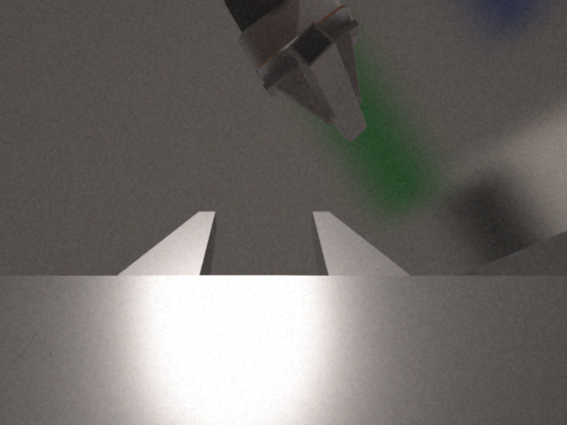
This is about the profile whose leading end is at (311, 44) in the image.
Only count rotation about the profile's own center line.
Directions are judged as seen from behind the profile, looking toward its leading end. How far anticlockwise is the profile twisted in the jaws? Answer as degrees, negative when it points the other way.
-11

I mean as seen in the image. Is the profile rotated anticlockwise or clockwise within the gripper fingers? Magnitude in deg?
11 degrees anticlockwise

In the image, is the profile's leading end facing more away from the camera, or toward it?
toward

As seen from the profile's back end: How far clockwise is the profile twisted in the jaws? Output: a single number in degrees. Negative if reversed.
+11

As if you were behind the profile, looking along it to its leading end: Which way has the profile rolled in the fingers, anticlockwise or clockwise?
clockwise
